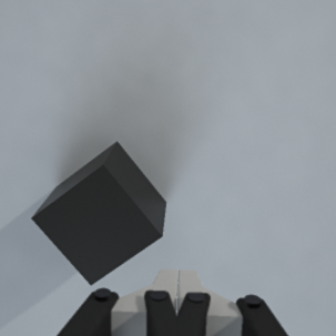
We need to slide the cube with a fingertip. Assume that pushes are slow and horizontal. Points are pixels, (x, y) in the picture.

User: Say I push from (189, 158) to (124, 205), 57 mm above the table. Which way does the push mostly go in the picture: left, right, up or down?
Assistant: left

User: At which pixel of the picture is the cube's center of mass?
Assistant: (104, 209)

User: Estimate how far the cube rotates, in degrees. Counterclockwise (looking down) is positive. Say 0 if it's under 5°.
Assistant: 0
